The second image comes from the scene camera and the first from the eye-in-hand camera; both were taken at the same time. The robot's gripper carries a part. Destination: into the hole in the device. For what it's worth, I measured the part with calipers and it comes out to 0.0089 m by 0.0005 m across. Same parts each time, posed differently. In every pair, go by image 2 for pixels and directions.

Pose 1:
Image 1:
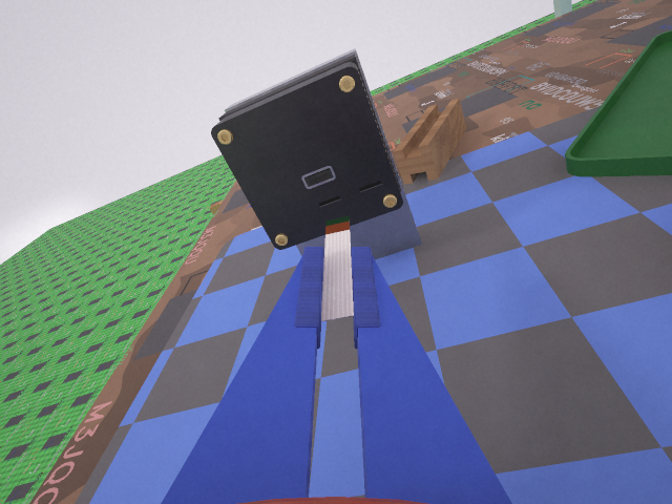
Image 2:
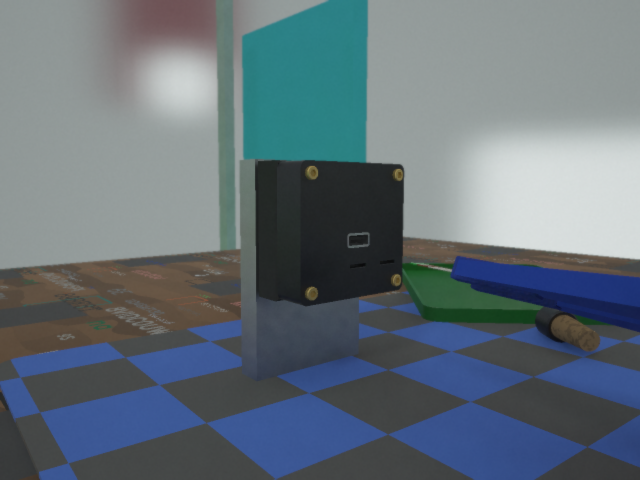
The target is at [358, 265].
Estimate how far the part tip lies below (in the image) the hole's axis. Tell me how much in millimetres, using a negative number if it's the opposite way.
-5.2
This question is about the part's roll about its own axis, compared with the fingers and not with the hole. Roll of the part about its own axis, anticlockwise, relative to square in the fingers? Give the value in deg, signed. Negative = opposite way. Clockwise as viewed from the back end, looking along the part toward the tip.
14.3
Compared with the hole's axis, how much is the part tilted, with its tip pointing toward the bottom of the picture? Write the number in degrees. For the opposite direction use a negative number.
-2.7
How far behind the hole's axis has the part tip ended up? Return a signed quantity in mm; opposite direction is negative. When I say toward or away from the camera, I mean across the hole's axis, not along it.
5.3
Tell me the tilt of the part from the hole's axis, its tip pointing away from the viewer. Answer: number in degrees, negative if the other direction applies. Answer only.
-0.6
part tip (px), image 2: [416, 263]

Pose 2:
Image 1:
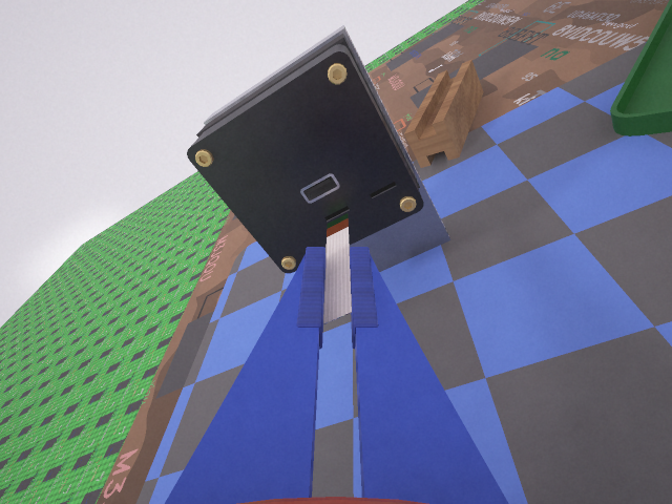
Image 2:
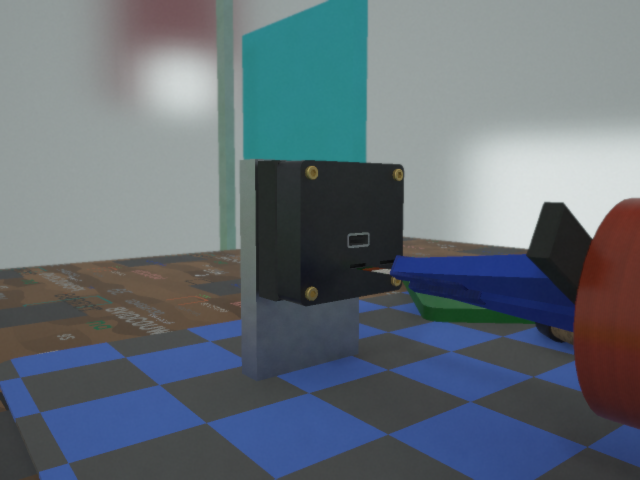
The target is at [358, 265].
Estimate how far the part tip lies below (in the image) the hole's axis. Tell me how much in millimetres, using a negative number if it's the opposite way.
0.4
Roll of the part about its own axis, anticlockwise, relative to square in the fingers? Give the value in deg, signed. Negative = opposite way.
30.5
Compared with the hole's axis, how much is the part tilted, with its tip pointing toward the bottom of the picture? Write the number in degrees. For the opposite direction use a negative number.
0.7
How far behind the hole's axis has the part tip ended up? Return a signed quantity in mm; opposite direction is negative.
0.1
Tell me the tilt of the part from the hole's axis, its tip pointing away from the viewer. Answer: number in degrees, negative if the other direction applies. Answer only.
-0.2
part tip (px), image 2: [363, 267]

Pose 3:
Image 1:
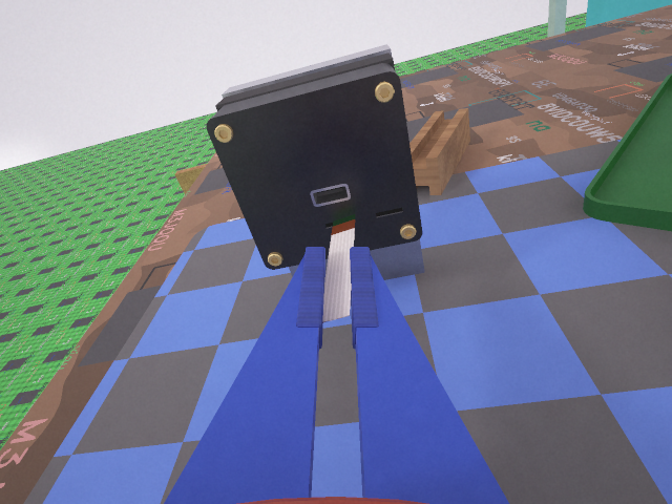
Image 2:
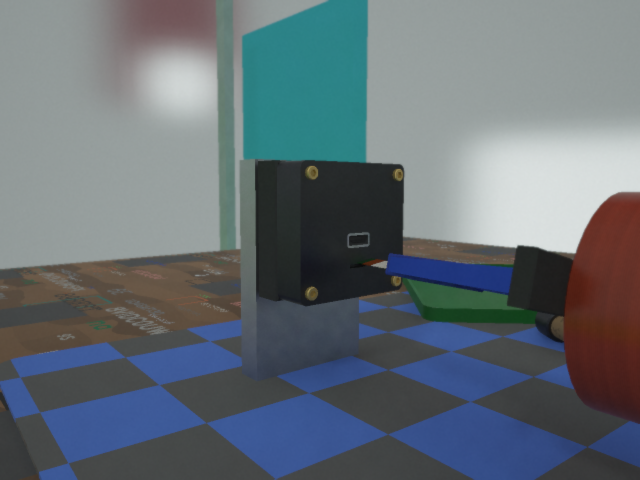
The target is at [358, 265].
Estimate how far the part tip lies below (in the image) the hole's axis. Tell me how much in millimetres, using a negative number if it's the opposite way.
-2.8
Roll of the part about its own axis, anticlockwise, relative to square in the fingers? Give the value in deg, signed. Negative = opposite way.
23.0
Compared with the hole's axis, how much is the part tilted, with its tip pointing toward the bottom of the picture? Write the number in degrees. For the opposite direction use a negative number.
-0.7
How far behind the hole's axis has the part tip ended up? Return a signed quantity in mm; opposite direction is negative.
2.3
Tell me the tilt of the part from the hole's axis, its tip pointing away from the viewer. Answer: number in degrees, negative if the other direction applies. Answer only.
3.6
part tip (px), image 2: [364, 260]
